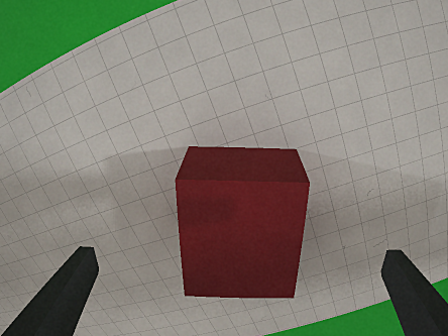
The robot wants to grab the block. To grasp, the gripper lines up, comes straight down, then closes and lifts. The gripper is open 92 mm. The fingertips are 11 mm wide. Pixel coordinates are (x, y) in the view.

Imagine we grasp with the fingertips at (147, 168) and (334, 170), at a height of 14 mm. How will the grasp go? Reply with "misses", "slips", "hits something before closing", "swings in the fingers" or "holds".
holds
